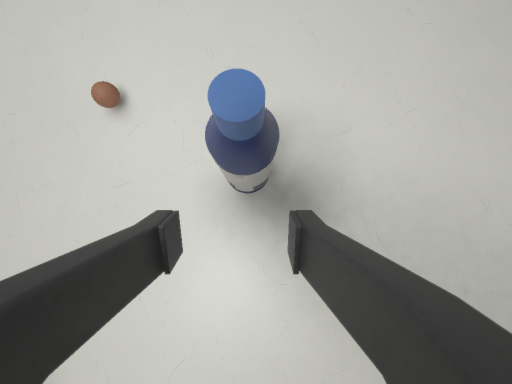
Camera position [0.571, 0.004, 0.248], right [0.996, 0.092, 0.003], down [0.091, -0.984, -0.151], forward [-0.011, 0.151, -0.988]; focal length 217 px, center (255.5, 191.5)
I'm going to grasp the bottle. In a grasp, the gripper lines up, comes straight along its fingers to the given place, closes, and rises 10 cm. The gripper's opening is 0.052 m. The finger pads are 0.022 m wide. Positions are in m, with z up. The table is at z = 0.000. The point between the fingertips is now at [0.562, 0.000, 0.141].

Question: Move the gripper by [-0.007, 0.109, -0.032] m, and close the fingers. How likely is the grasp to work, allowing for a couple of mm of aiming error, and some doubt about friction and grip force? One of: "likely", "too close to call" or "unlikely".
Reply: unlikely
